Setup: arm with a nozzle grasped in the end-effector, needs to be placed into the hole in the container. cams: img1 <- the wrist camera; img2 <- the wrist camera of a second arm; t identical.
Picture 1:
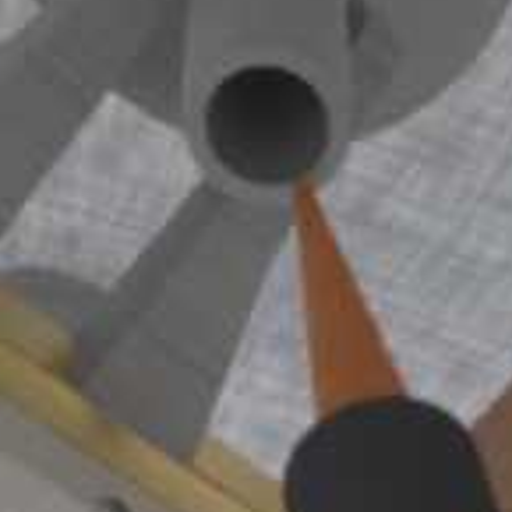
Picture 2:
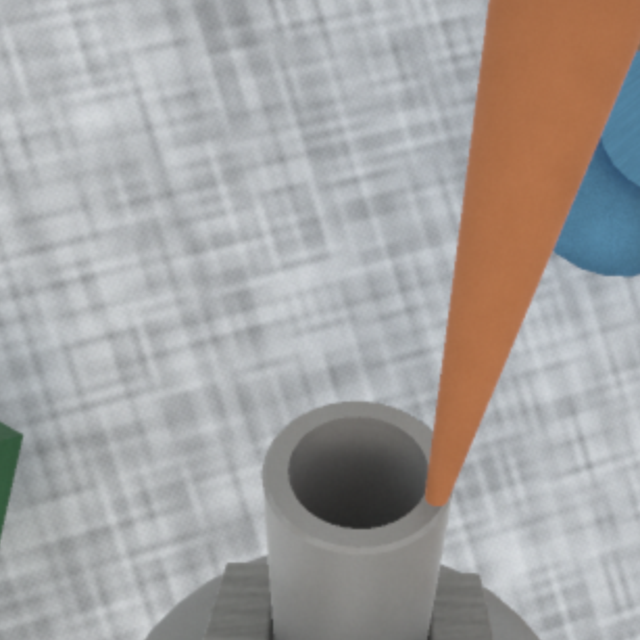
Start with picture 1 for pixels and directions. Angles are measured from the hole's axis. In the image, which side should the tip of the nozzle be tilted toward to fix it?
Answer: Right

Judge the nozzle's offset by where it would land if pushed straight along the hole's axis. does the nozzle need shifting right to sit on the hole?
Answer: no

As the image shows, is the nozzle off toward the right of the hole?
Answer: Yes

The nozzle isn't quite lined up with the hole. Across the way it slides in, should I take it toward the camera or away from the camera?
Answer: toward

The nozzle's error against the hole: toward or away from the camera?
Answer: Away
